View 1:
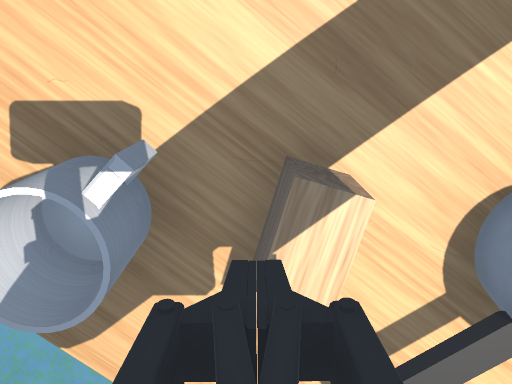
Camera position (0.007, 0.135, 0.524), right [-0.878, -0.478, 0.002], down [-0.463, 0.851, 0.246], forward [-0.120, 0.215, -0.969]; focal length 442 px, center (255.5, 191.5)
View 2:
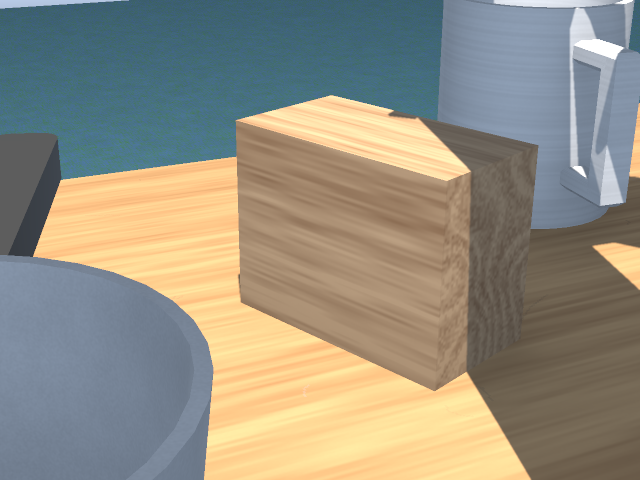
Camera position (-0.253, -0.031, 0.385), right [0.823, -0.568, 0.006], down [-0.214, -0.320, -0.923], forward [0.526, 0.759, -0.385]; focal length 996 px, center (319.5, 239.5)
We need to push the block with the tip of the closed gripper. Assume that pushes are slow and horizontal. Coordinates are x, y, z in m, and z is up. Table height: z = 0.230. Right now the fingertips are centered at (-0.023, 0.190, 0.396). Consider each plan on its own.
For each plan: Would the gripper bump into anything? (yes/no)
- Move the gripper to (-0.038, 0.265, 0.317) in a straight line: no
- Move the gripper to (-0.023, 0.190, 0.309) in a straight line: no
